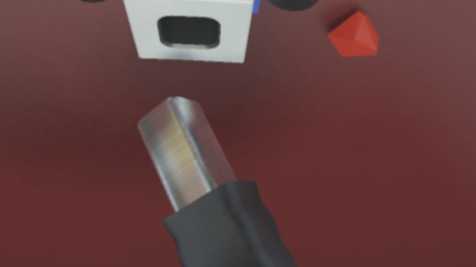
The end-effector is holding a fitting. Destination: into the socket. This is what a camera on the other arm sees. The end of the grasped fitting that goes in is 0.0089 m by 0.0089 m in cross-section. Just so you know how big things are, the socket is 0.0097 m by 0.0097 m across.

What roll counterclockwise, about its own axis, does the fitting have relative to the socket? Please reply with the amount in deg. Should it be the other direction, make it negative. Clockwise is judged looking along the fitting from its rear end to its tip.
33.8

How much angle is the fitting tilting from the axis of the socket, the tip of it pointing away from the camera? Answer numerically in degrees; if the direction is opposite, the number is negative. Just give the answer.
5.7

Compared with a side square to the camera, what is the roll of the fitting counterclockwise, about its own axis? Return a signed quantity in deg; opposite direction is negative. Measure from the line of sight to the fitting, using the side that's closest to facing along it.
28.8

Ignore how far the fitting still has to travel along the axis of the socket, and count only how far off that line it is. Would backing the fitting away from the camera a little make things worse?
Yes
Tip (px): [168, 113]
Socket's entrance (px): [189, 33]
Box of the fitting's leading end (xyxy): [134, 94, 200, 129]
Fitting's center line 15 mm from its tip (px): [205, 193]
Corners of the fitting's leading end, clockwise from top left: [134, 124], [171, 94], [200, 102], [165, 129]
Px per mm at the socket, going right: 5.9
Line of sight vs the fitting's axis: 66.1°
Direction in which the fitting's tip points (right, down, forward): [-0.43, -0.86, 0.29]
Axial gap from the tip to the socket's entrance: 14 mm
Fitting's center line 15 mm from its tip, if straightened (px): [160, 202]
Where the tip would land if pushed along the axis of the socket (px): [175, 42]
